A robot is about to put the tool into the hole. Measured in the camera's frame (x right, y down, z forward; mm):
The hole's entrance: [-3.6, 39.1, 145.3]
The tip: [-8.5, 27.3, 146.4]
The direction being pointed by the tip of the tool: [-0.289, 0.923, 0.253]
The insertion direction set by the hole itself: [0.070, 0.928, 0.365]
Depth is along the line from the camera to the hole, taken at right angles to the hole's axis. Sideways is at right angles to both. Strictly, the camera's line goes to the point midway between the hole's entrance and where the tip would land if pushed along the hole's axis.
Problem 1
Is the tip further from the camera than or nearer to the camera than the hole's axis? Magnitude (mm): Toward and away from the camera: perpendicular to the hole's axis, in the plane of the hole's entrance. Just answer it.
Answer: further, 5.8 mm

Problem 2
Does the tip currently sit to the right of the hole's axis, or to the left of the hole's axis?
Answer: left

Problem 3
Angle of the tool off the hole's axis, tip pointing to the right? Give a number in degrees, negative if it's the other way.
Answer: -21

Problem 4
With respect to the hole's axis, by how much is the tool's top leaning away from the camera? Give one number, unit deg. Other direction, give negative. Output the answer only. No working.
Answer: 4
